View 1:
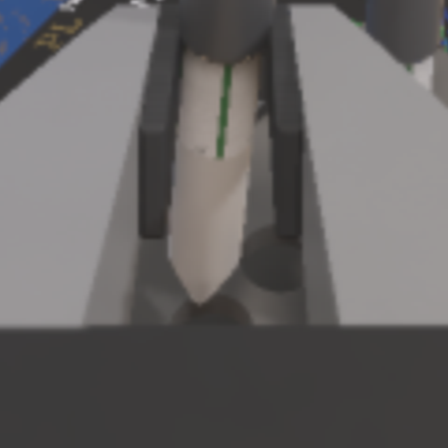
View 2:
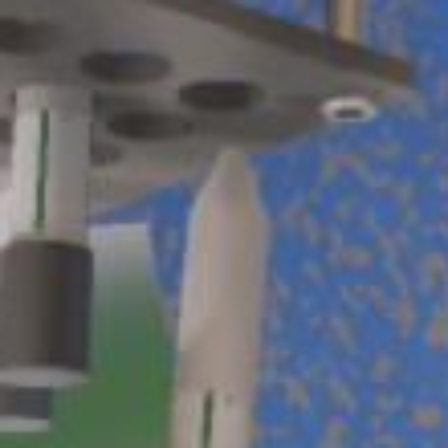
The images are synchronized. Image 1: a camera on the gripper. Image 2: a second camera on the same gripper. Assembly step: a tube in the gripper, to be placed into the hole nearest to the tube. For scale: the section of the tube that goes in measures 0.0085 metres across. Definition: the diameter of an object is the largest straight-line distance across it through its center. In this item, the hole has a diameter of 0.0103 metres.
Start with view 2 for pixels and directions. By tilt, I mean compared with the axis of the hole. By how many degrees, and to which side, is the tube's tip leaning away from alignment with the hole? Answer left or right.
4 degrees, right

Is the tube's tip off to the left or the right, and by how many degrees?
The right, 4°

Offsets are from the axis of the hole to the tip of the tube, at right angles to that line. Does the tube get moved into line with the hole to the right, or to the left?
left
